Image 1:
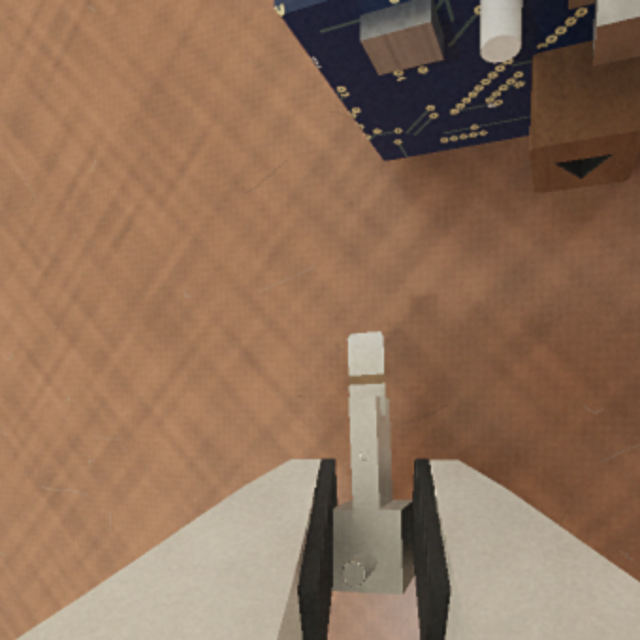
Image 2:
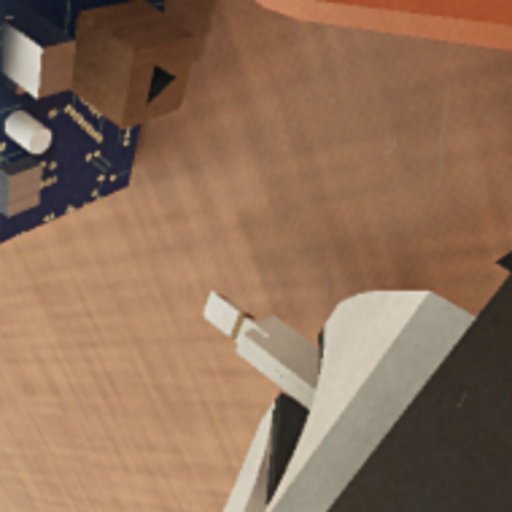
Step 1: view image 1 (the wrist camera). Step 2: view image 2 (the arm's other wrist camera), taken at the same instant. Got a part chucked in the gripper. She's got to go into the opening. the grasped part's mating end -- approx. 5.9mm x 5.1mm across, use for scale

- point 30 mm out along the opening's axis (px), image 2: (306, 187)
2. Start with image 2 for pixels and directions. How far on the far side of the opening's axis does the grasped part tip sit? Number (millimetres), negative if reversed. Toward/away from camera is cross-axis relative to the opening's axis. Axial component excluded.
21
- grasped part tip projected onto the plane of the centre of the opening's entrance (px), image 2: (127, 234)
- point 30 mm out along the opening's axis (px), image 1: (574, 384)
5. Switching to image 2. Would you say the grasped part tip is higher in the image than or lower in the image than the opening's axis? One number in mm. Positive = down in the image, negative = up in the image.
24
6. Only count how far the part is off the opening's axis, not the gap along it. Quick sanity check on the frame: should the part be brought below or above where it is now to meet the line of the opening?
Above
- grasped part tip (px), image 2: (212, 300)
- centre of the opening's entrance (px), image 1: (582, 165)
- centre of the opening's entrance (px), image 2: (159, 82)
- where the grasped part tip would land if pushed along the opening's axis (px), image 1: (367, 199)
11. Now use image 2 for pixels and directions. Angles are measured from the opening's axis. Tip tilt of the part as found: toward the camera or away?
As found, the tip is tilted 3° away from the camera.
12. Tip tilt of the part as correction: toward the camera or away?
As correction, the tip should be tilted 3° toward the camera.
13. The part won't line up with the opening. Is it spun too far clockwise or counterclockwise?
It's spun 6° too far clockwise.
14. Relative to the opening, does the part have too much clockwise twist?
Yes.
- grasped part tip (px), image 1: (367, 334)
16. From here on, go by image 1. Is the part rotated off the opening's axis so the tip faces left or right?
left
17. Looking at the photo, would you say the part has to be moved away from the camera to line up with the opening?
No
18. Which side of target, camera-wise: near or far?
Far.
